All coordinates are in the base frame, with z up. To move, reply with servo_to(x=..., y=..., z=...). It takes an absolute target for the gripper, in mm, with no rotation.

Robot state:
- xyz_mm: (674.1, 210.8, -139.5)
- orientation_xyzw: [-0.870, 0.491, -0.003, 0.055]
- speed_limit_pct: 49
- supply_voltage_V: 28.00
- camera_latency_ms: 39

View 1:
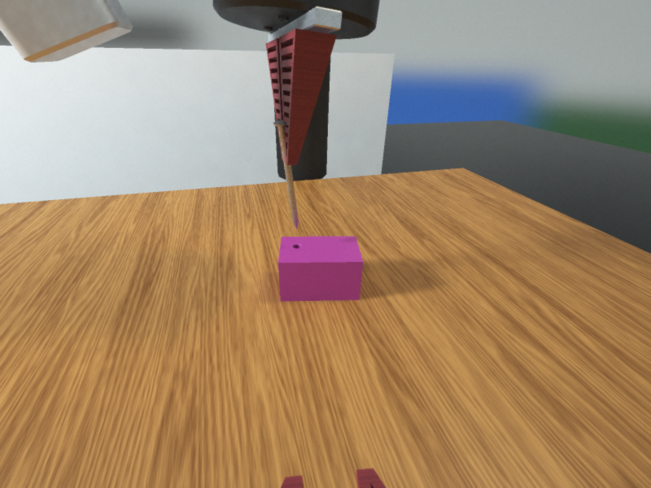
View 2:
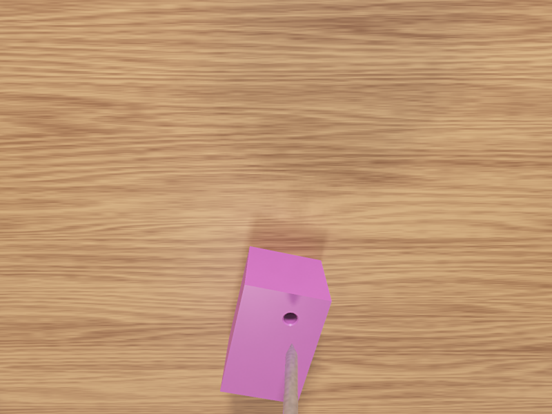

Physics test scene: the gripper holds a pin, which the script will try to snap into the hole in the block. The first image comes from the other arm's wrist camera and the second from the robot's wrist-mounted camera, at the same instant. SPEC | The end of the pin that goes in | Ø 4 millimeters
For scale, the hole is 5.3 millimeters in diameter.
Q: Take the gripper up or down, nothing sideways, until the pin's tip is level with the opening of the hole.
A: servo_to(x=674.1, y=210.8, z=-153.0)
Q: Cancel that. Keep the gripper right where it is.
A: servo_to(x=674.1, y=210.8, z=-139.5)
